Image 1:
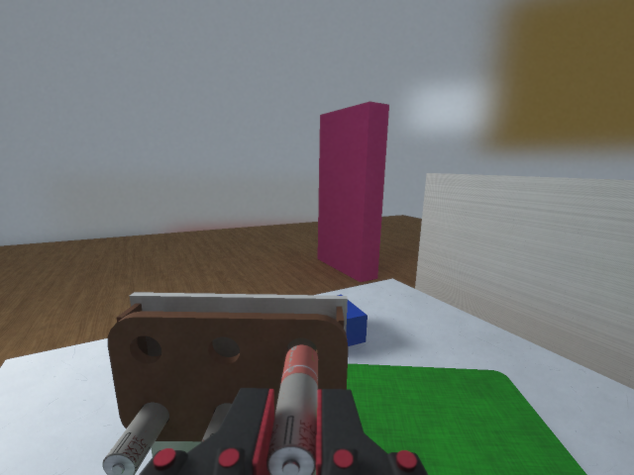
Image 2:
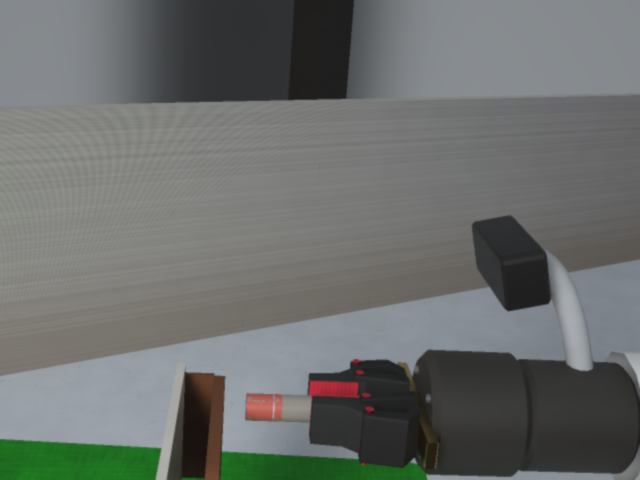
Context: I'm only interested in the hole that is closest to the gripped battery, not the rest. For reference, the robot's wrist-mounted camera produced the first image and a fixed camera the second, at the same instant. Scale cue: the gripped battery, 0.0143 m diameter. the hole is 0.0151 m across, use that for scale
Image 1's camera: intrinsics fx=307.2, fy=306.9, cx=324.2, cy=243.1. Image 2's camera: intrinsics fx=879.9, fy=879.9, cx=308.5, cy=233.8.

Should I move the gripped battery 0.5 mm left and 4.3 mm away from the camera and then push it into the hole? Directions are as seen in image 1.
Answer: Yes. It's already straight, so go ahead.
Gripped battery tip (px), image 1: [302, 358]
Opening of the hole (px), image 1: [301, 352]
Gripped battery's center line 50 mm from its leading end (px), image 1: [291, 465]
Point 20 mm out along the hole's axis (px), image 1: [298, 379]
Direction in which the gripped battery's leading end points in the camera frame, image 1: [-0.01, -0.24, 0.97]
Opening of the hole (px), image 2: [223, 414]
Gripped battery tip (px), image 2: [245, 406]
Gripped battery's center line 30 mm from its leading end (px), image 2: [301, 408]
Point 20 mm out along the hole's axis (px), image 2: [261, 415]
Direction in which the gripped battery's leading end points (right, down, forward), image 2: [-1.00, -0.05, -0.08]
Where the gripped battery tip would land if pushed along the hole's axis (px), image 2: [223, 406]
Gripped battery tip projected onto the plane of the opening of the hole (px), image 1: [303, 344]
